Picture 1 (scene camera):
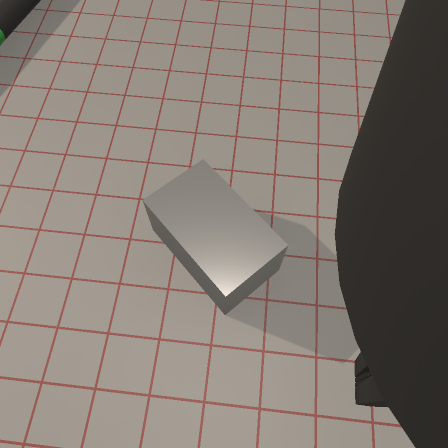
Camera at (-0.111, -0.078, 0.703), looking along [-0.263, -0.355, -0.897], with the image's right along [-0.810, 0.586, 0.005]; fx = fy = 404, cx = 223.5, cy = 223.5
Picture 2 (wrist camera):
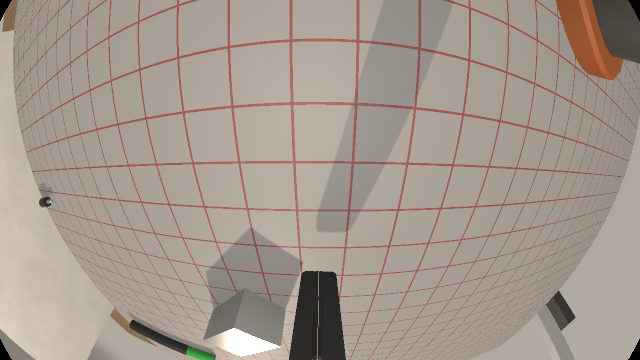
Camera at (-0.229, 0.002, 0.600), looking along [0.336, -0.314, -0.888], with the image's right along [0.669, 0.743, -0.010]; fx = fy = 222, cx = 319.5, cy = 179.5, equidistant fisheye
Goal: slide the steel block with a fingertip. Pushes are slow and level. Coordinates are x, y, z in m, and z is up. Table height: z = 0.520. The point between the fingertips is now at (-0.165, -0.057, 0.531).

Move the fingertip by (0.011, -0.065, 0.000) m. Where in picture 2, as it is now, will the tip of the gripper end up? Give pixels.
(258, 316)

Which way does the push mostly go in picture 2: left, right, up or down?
left

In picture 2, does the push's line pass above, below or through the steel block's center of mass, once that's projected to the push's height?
Through it

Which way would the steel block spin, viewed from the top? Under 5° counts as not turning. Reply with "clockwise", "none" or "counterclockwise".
none
